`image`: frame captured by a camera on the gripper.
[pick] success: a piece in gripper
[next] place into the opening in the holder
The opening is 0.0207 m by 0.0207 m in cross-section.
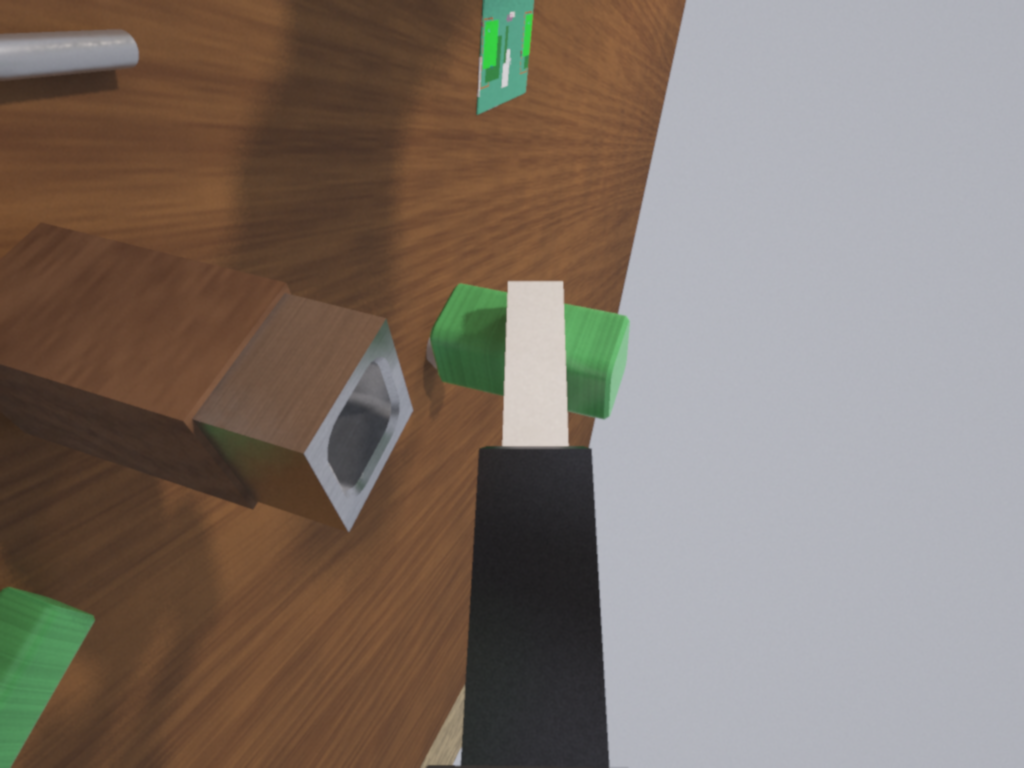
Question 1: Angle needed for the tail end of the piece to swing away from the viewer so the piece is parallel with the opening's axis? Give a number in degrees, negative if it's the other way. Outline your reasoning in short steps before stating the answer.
If it were straight, the piece would be seen about 70° from end-on
It's seen about 69° from end-on
Its tail end leans 70 - 69 = 1° toward the viewer, so its tip points away from the viewer
Answer: 1

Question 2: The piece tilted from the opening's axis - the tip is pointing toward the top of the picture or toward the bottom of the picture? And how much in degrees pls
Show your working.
Tip at [448, 332]
30 mm back along its center line: [592, 363]
If it were straight, that would be at [591, 368]
The difference has a component of 4.6 px toward the top of the picture
At about 5.19 px/mm, that's 4.6 / 5.19 = 0.9 mm
Its tail end leans asin(0.9 / 30) = 2° that way, so its tip points toward the bottom of the picture
Answer: Down, 2°

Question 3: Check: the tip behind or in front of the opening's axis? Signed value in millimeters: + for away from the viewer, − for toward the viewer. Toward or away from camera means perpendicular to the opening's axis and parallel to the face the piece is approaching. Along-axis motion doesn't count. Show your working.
Tip at [448, 332], opening at [366, 428]
Gap along the axis ≈ 5.9 mm
Pushed straight in, it lands at [422, 325]
Its miss has a component of 26.1 px away from the viewer
Scale that way ≈ 2.03 px/mm
Offset = 26.1 / 2.03 = 12.9 mm
Answer: 12.9

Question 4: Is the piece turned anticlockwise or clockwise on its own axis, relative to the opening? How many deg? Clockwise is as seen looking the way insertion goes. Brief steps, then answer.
Across its tip, its midline runs from [434, 359] to [462, 307]
Matched to the opening, that would run from [434, 359] to [461, 306]
So it's rolled about 1° clockwise
Answer: Clockwise, 1°

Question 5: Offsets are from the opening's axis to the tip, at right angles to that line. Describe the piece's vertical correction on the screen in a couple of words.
Move it down

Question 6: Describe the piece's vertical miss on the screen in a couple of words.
Too far up

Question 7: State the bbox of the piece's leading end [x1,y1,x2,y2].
[428, 281, 466, 381]

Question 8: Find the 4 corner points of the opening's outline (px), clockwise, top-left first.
[380, 352], [400, 415], [354, 501], [325, 445]

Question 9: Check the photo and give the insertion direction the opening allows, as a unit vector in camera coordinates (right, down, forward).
[-0.94, -0.25, 0.23]

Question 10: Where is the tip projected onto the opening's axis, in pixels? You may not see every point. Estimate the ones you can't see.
[395, 436]
